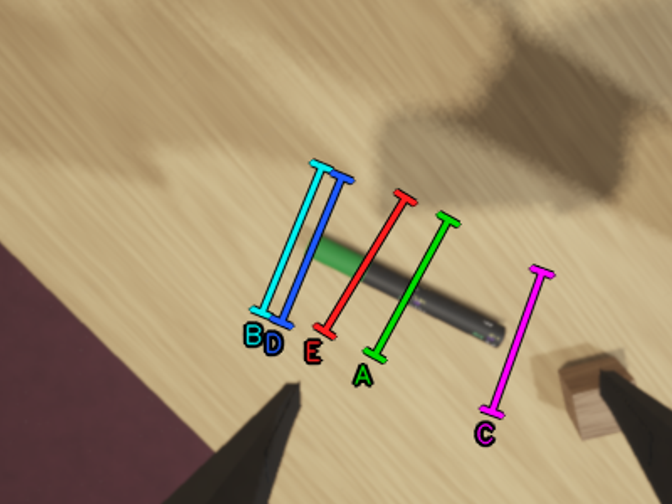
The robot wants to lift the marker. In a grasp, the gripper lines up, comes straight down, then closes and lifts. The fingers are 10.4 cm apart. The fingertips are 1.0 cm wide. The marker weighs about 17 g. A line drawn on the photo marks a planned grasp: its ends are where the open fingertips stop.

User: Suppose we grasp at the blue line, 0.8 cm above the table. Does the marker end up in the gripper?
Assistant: Yes.
